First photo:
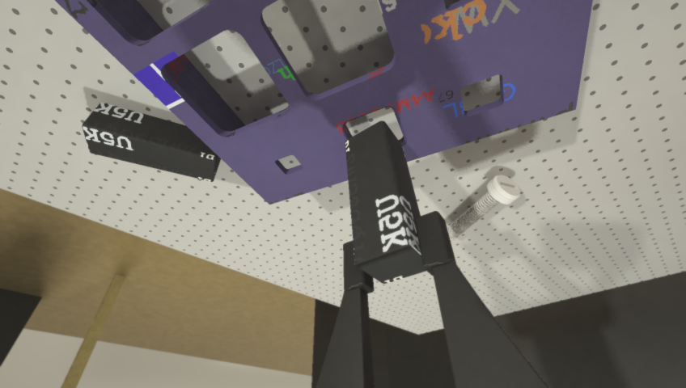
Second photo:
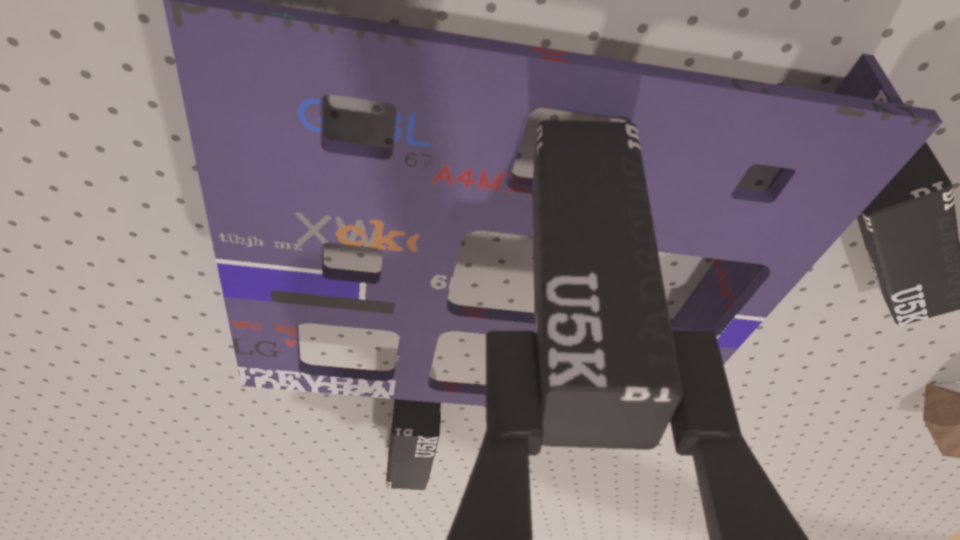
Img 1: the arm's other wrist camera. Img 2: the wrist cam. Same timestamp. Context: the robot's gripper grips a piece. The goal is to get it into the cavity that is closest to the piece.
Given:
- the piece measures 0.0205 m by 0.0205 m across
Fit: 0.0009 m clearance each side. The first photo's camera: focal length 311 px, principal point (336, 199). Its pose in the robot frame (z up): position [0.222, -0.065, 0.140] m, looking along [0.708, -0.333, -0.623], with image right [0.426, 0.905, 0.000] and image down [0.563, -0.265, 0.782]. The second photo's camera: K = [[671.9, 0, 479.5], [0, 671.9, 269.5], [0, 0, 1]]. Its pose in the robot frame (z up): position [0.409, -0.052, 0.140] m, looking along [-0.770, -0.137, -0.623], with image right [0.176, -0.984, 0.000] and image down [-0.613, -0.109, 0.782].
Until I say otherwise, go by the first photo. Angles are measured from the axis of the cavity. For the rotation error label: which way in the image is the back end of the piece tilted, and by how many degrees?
Right, 2°
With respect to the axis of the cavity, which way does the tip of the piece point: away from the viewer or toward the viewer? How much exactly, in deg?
0°
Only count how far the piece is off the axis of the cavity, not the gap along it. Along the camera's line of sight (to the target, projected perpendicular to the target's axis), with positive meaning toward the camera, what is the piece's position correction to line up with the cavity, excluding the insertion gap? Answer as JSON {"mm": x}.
{"mm": 3.3}
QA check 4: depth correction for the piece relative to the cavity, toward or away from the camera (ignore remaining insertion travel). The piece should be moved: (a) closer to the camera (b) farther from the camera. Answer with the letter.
a
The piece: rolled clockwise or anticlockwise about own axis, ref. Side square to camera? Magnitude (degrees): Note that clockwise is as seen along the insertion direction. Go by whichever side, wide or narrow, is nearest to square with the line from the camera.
Anticlockwise, 23°
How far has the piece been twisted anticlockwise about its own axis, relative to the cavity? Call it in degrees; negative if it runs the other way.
10
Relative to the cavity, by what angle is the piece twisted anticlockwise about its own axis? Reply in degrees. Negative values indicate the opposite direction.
10
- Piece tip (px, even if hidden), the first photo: (374, 144)
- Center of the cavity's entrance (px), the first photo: (375, 134)
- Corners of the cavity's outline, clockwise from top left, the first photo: (343, 125), (391, 106), (405, 143), (361, 158)
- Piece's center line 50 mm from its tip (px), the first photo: (389, 236)
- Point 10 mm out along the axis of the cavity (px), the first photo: (377, 149)
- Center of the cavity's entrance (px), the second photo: (568, 157)
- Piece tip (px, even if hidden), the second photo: (582, 157)
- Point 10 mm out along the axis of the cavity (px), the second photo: (572, 189)
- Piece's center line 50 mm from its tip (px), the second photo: (599, 357)
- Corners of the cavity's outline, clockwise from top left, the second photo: (531, 110), (634, 125), (601, 198), (508, 187)
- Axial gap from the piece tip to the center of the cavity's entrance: 2.8 mm
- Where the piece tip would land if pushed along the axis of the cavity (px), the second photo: (580, 148)
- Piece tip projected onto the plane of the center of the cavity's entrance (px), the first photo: (373, 140)
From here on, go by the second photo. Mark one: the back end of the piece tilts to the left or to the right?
left
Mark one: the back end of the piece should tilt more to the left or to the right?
right
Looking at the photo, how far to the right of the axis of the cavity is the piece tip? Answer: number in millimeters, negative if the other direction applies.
2.8
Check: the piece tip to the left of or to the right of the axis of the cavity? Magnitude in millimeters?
Right, 2.8 mm
